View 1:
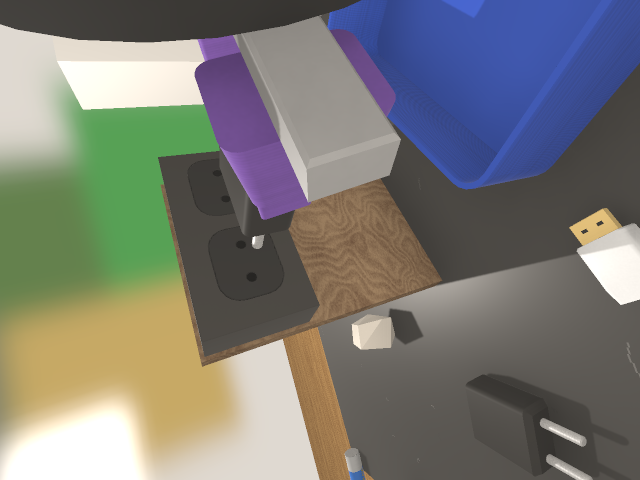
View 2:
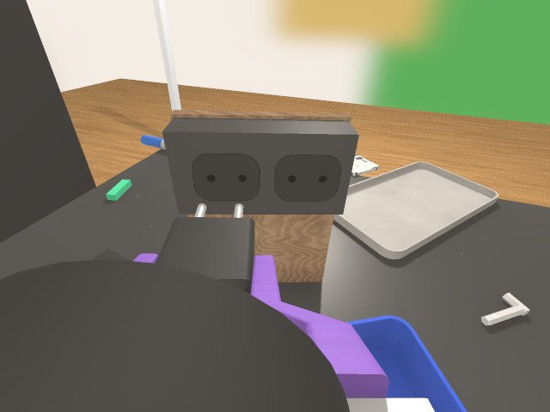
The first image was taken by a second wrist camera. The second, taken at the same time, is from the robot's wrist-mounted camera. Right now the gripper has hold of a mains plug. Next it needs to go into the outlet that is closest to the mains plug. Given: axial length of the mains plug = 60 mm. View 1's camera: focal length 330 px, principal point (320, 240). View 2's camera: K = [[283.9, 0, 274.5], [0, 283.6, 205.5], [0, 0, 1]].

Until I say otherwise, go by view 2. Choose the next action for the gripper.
It's lined up and straight, so slide it straight in.
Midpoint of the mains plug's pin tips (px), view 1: (250, 226)
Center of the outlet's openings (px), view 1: (246, 259)
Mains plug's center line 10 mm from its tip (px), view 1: (252, 212)
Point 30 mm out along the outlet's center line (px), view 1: (250, 226)
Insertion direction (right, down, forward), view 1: [-0.24, 0.53, 0.82]
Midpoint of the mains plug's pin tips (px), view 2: (220, 206)
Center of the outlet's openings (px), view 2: (226, 178)
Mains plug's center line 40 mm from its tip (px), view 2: (208, 262)
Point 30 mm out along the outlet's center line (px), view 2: (220, 206)
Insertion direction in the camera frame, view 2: [-0.04, -0.56, 0.83]
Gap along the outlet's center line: 30 mm
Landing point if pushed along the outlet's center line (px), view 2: (226, 178)
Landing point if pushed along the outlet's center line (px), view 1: (246, 259)
